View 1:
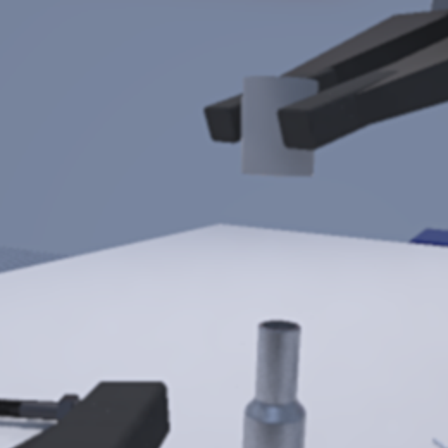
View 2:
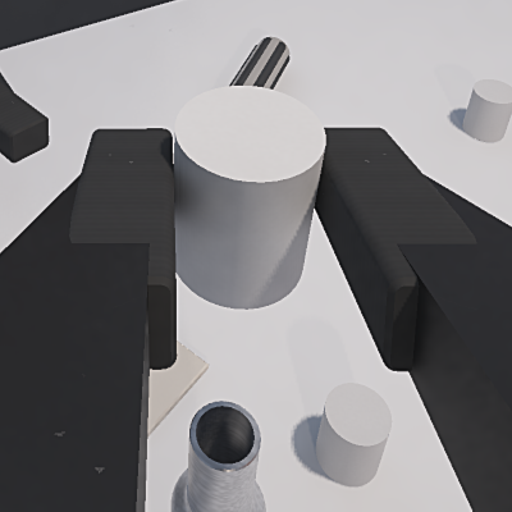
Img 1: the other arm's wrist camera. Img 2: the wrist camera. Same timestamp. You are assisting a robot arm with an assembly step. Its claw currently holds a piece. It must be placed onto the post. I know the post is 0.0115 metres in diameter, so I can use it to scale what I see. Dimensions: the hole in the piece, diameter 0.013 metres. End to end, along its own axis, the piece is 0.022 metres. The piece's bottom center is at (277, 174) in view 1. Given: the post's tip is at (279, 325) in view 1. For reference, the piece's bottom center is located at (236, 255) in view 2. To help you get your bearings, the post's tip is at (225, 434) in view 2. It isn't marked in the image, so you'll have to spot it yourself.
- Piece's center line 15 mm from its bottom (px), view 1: (279, 110)
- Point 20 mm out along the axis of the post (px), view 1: (283, 250)
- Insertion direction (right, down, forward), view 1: [-0.06, 0.97, 0.25]
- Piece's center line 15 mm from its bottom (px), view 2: (245, 173)
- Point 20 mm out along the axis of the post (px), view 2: (231, 360)
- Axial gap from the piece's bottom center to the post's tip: 39.0 mm
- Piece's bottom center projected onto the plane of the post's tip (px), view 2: (222, 413)
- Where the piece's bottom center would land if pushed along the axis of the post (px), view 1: (270, 327)
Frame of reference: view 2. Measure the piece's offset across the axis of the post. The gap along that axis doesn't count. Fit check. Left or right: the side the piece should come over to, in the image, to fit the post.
Right
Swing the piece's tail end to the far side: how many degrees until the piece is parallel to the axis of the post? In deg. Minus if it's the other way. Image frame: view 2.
0
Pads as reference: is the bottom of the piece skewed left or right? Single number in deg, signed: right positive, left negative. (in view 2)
-1
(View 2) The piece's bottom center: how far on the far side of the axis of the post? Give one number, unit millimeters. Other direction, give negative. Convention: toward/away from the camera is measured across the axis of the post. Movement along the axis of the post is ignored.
3.3
